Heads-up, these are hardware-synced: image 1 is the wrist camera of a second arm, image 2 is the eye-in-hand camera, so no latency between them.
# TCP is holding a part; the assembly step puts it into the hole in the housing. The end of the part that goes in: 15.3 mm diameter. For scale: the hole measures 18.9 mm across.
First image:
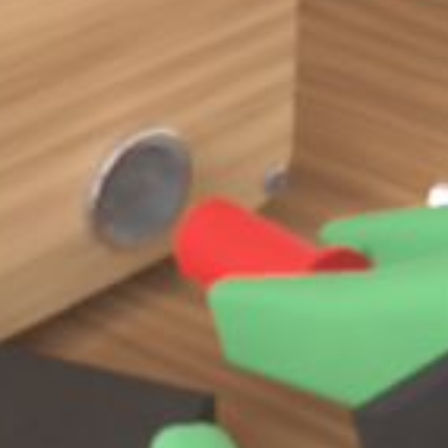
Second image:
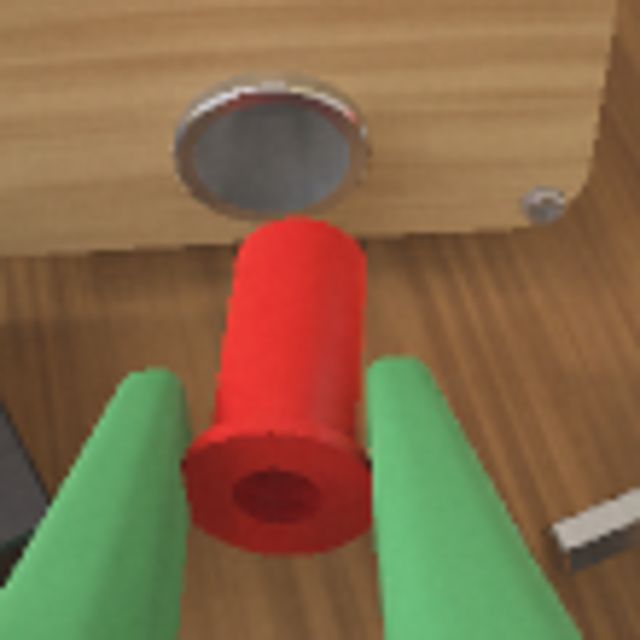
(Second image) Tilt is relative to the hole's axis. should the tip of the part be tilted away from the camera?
no
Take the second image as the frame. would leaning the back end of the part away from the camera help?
yes
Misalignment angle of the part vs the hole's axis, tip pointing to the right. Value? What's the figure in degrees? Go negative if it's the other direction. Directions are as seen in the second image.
+6
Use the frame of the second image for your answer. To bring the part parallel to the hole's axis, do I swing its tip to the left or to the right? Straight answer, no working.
Left
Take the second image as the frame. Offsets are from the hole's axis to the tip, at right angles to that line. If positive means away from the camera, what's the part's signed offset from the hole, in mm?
+4 mm
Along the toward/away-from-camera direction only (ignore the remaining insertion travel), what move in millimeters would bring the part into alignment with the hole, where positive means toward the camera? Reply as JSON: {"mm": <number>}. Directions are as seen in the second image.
{"mm": 4}
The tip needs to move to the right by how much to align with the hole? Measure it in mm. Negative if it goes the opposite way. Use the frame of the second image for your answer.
-3
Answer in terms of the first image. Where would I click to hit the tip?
[209, 238]
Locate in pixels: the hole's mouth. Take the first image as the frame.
[144, 194]
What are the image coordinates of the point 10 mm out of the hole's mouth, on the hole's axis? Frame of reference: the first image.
[181, 217]
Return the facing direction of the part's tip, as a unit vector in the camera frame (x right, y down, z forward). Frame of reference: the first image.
[-0.60, -0.45, 0.67]
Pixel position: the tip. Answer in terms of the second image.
[302, 267]
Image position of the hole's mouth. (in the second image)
[272, 160]
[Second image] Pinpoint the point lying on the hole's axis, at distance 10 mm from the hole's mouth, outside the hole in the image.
[272, 222]
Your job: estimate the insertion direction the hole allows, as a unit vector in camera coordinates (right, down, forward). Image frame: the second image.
[-0.10, -0.83, 0.54]
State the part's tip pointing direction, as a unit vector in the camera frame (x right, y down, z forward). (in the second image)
[-0.02, -0.76, 0.65]
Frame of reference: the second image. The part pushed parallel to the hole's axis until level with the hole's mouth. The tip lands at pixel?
[299, 181]
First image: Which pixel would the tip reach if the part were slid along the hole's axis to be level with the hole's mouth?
[157, 206]
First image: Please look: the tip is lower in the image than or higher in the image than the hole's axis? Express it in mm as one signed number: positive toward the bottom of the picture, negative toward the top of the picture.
0
